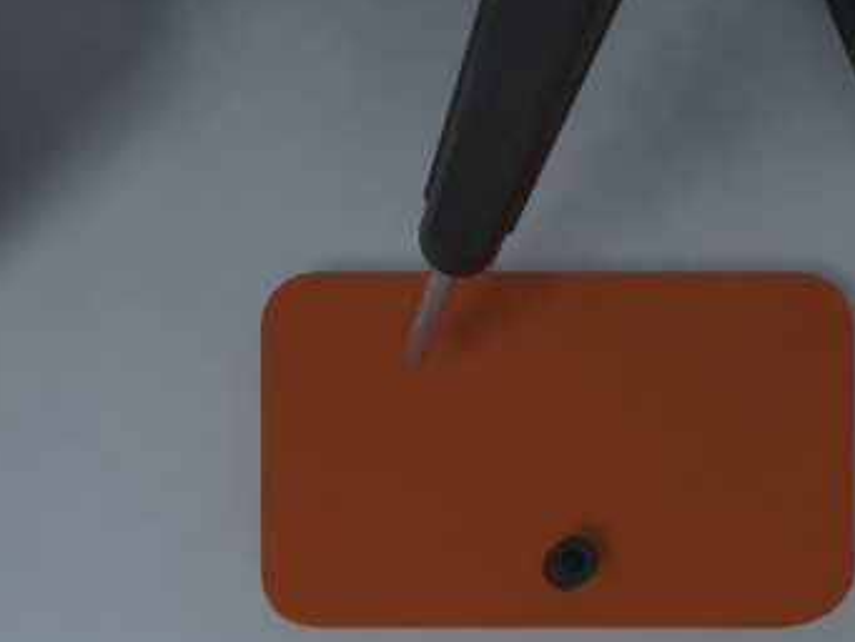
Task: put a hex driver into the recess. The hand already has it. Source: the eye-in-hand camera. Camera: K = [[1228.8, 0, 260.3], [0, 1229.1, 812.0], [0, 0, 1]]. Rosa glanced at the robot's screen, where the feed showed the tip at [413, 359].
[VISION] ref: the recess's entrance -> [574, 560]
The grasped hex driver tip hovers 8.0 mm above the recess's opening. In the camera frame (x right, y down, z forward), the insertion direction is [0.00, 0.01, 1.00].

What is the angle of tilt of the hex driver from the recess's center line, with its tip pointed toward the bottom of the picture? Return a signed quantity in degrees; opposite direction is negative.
-1

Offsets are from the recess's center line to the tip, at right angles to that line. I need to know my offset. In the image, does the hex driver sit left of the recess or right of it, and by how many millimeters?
Left of it, 28.6 mm

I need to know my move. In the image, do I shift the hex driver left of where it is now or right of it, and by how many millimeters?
Right of it, 28.6 mm

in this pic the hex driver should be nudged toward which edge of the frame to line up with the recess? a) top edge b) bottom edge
b

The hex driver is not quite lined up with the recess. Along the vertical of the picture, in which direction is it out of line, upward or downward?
Upward

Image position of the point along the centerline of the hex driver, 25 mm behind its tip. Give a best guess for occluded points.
[436, 298]

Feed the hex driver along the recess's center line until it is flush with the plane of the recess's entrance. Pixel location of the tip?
[407, 377]

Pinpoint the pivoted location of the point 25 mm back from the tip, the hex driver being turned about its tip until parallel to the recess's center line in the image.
[435, 295]
